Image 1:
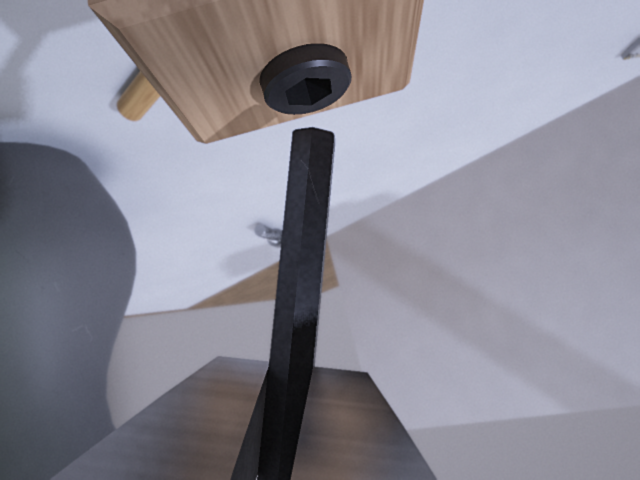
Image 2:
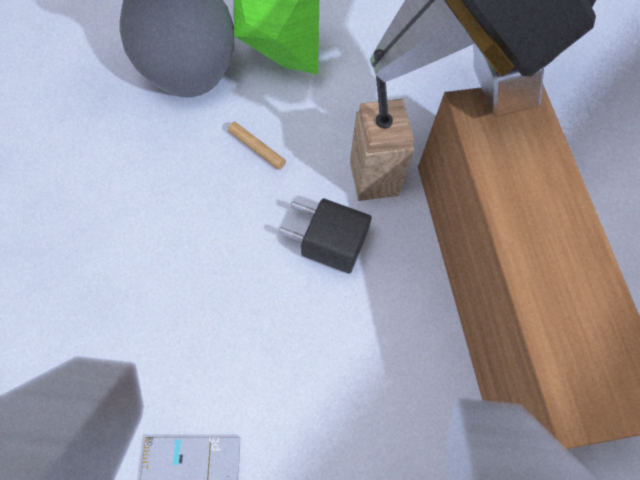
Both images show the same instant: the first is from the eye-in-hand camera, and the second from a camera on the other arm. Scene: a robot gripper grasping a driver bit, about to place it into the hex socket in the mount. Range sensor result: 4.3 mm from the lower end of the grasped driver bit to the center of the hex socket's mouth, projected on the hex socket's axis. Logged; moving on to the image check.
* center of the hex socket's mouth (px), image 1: (309, 92)
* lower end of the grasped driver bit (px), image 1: (314, 133)
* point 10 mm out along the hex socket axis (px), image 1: (333, 179)
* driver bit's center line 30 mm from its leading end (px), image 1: (285, 432)
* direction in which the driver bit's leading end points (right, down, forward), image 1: [0.09, -0.99, 0.09]
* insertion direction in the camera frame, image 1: [-0.25, -0.94, 0.24]
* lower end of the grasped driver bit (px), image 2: (383, 113)
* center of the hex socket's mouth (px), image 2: (384, 119)
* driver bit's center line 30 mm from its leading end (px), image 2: (379, 63)
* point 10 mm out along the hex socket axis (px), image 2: (386, 107)
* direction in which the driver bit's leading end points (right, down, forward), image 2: [0.16, 0.67, 0.73]
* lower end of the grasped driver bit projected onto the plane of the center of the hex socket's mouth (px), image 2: (382, 118)
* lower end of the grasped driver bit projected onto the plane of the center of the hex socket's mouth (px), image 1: (304, 97)
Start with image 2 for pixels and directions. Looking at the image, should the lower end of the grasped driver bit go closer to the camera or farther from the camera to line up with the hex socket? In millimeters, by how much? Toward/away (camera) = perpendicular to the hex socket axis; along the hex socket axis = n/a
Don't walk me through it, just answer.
closer, 0.2 mm
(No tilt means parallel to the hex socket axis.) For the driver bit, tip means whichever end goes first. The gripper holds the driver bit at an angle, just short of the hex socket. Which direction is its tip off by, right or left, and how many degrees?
Right, 14 degrees
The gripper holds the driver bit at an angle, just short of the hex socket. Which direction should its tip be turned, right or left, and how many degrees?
Left, 14 degrees
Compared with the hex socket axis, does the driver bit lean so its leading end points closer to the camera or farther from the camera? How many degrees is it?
closer, 17 degrees
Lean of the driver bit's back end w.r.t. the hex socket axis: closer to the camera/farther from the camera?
farther
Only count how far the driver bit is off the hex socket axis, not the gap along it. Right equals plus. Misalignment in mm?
-0.9 mm
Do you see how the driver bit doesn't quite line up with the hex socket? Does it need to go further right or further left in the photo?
It needs to go further right.
